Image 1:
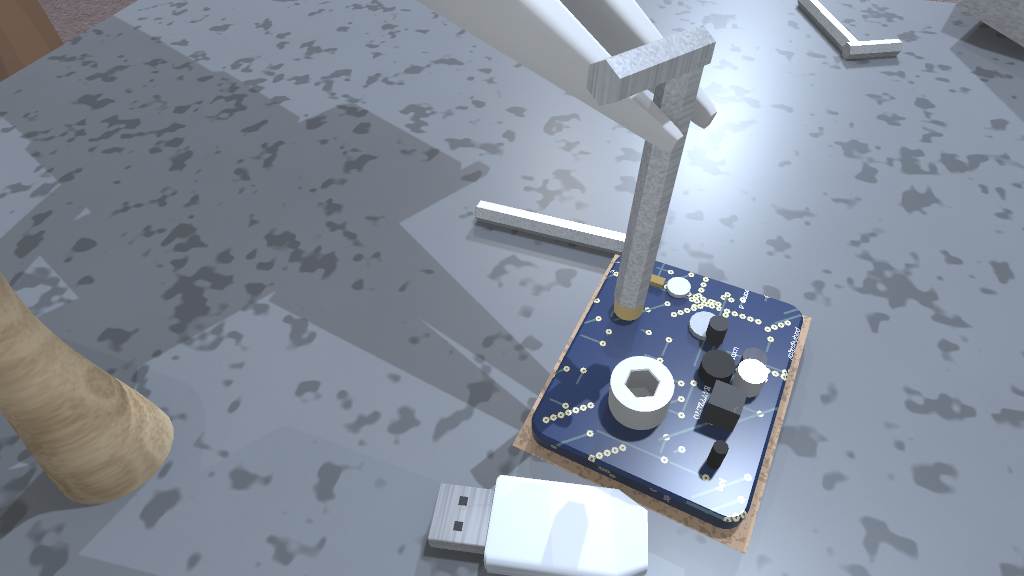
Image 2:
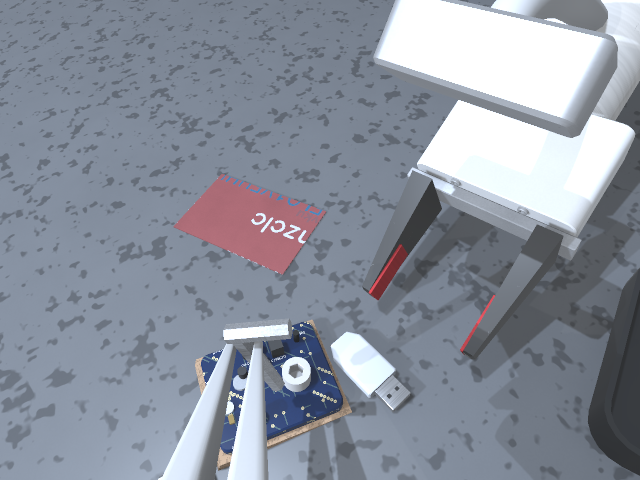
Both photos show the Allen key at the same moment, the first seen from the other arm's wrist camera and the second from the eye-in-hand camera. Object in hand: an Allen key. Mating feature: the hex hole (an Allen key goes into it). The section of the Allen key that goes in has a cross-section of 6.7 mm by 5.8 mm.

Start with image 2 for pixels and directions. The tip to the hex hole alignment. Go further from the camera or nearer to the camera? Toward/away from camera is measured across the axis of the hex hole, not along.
Further
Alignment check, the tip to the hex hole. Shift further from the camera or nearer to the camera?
Further
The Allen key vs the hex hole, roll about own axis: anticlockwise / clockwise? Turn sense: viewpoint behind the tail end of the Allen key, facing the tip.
Clockwise
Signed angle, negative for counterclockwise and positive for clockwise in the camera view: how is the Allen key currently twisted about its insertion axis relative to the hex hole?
21°
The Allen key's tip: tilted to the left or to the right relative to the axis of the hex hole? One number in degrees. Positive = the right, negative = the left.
11
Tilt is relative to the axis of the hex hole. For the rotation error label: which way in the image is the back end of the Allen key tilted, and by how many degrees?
Left, 11°
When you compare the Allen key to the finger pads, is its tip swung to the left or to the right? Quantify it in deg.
Right, 11 degrees
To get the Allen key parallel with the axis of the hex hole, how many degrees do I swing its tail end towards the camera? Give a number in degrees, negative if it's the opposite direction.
-1
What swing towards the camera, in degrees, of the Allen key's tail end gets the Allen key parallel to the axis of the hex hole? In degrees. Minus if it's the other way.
-1
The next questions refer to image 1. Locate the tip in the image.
(629, 300)
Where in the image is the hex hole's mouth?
(642, 383)
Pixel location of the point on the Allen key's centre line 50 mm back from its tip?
(680, 72)
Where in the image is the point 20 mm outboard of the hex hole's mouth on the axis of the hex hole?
(652, 331)
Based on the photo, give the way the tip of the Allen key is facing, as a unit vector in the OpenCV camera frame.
[-0.03, 0.73, 0.68]
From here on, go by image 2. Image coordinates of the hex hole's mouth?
(296, 370)
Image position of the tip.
(277, 384)
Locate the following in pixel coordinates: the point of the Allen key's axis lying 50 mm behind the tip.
(239, 337)
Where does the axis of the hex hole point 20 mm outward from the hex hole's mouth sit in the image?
(294, 351)
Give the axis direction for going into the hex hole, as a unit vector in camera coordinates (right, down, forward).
[0.00, 0.63, 0.77]
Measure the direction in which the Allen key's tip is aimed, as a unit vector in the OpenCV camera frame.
[0.19, 0.58, 0.79]
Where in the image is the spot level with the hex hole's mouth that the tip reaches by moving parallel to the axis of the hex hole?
(279, 394)
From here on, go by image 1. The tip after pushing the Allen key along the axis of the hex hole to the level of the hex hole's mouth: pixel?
(624, 332)
